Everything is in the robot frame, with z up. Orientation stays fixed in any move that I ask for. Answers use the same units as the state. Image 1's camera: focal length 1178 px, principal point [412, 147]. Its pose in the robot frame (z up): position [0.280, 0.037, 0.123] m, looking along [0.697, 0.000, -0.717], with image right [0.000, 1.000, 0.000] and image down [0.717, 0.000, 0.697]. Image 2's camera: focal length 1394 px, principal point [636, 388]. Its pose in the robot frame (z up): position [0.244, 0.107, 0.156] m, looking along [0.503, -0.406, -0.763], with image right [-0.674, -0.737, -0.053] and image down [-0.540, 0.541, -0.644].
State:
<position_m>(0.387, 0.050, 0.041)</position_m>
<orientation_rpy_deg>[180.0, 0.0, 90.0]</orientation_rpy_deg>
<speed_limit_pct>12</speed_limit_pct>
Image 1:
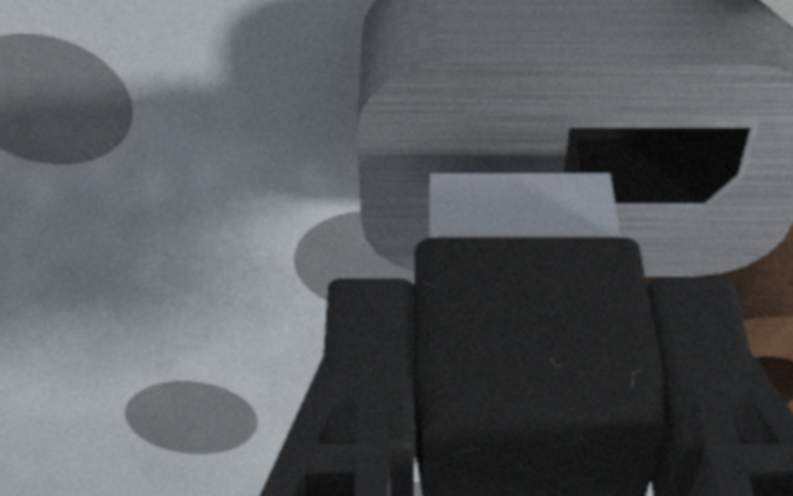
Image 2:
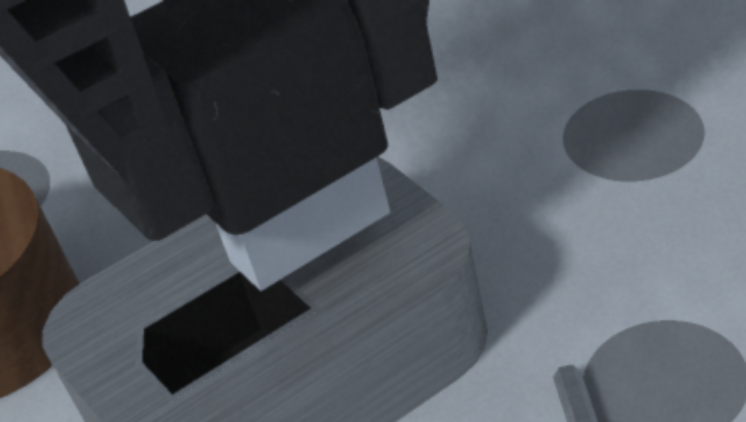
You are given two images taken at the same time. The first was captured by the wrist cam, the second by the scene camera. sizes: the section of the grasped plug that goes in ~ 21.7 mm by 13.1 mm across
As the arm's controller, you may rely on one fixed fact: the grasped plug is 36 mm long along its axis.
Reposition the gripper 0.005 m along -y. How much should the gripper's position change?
(0.000, -0.005, 0.000)
